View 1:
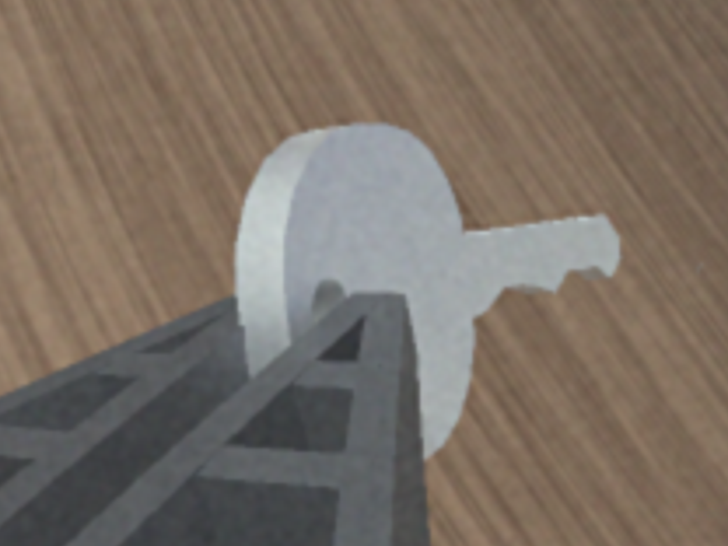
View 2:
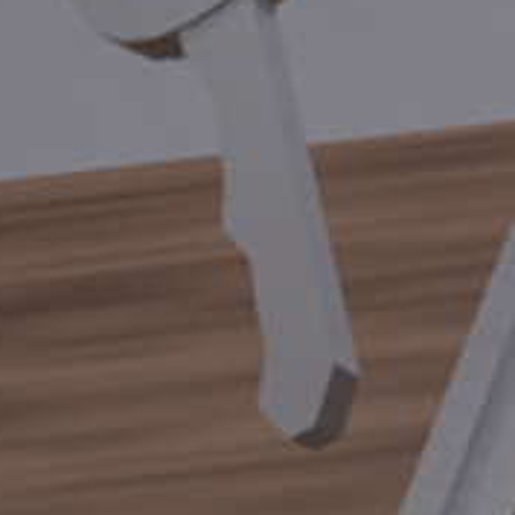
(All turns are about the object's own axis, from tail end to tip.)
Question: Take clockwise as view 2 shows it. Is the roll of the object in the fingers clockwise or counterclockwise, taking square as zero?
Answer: clockwise
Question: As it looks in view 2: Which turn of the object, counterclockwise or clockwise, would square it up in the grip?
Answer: counterclockwise
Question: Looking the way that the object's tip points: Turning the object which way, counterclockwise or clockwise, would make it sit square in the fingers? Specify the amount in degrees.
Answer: clockwise, 5°
